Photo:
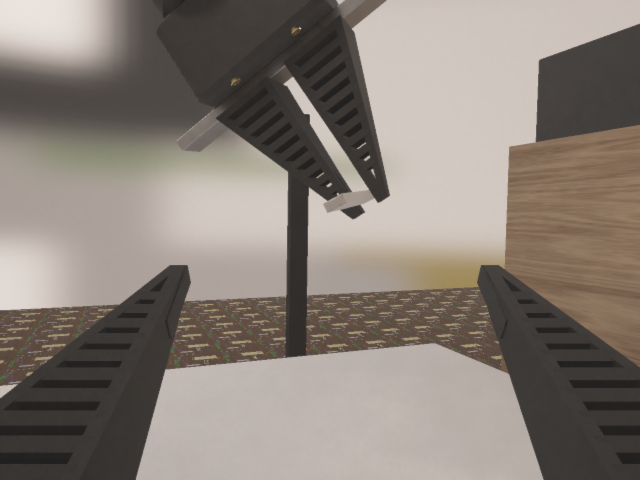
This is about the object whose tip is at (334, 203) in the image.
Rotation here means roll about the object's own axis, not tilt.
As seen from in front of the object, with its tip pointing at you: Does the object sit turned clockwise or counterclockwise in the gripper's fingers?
clockwise
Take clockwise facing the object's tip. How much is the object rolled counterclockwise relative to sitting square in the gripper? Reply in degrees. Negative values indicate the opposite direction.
-6
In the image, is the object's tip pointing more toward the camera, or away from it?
toward
